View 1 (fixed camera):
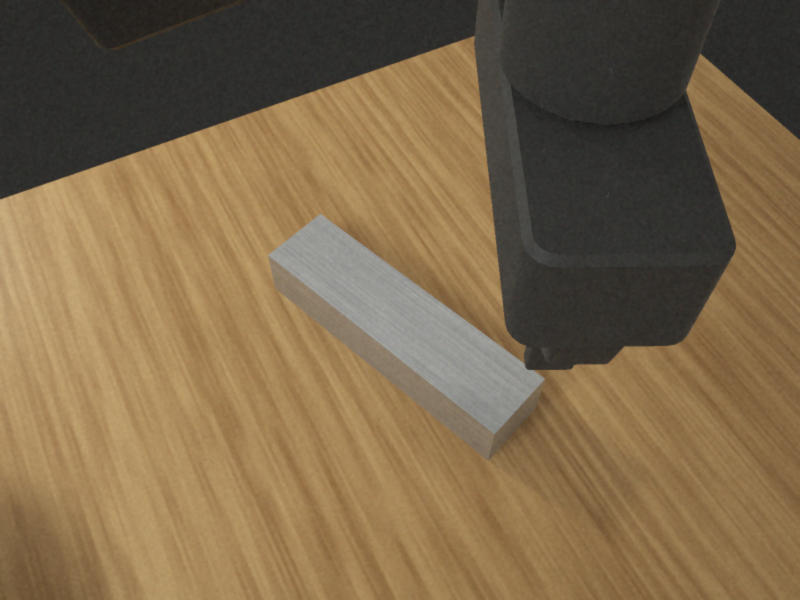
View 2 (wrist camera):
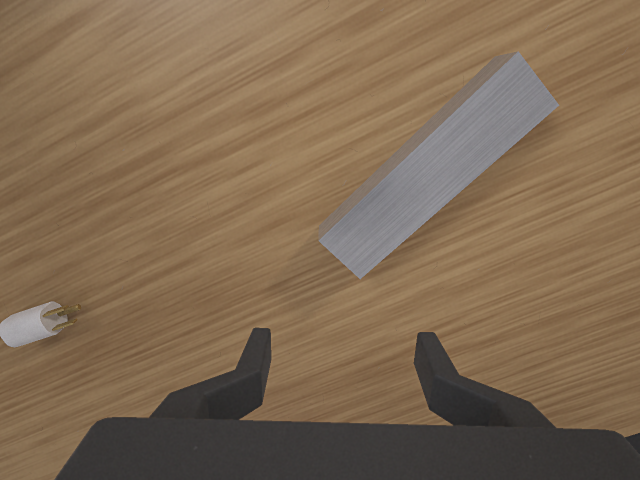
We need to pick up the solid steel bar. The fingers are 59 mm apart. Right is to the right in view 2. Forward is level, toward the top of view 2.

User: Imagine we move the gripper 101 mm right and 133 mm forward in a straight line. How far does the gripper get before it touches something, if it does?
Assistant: All the way
